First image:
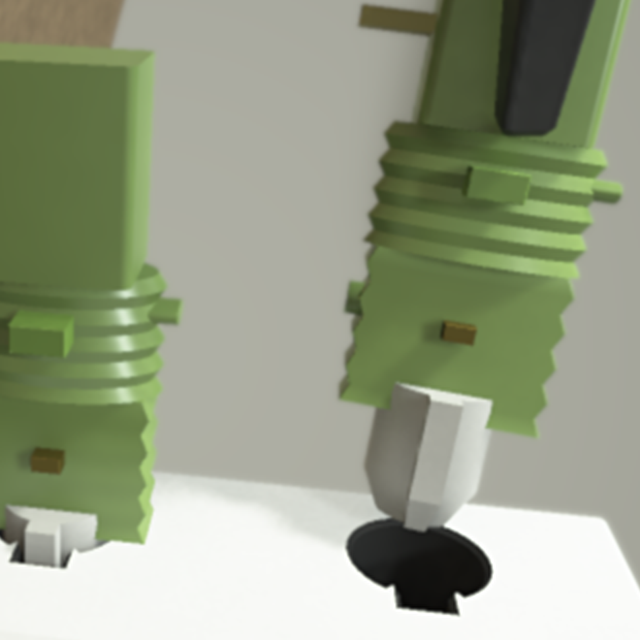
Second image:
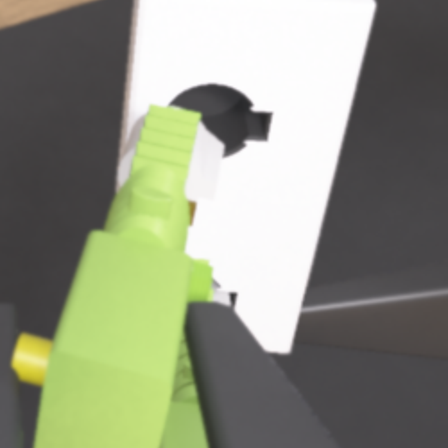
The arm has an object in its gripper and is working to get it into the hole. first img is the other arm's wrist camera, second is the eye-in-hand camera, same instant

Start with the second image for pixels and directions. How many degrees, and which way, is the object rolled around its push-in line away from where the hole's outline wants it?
4° clockwise.

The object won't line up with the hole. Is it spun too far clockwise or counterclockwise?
It's spun 4° too far clockwise.

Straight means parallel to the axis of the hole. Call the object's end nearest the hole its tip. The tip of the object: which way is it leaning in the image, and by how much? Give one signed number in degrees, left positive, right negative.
-9°

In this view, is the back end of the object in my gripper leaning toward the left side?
Yes

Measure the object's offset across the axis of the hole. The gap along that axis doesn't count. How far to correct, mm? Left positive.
-6.0 mm

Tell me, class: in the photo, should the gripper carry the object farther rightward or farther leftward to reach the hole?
It should carry it farther rightward.

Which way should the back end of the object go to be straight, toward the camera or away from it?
Away from the camera, by 7°.

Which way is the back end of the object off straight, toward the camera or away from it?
Toward the camera, by 7°.

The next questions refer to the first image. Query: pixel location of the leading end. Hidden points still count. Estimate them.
(411, 511)

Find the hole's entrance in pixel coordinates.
(418, 556)

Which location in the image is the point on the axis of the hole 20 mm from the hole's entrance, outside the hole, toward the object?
(446, 388)

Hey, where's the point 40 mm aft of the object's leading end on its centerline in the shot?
(492, 151)

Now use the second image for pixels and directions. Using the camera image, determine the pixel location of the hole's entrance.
(209, 122)

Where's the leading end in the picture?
(172, 129)

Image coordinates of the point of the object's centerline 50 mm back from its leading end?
(119, 343)

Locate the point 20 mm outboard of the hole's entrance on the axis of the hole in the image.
(221, 203)

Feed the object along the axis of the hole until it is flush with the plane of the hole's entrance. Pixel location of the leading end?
(171, 122)

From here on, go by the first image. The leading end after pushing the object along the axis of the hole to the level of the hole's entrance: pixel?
(408, 525)
